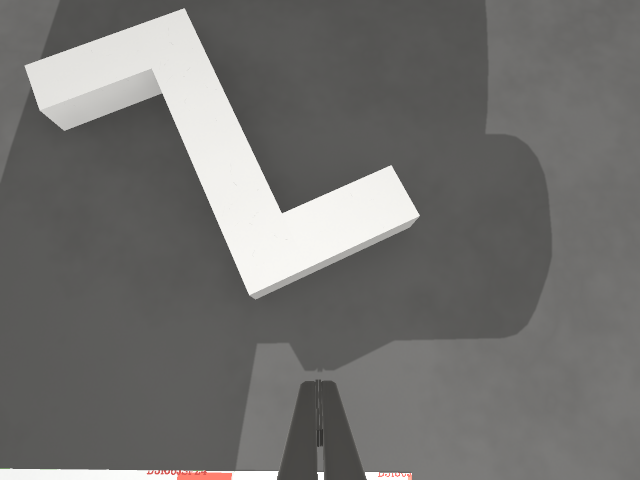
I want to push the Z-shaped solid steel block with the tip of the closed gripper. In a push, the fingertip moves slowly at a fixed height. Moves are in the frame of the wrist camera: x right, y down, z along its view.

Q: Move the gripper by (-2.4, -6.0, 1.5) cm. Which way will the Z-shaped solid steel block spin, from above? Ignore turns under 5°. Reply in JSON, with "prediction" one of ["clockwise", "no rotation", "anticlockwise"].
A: {"prediction": "no rotation"}

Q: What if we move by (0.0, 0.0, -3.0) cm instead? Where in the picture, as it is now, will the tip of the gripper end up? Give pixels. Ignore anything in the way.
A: (317, 434)

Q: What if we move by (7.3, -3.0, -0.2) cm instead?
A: (546, 293)

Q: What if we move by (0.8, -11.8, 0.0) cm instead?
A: (343, 19)

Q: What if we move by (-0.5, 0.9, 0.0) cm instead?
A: (301, 414)
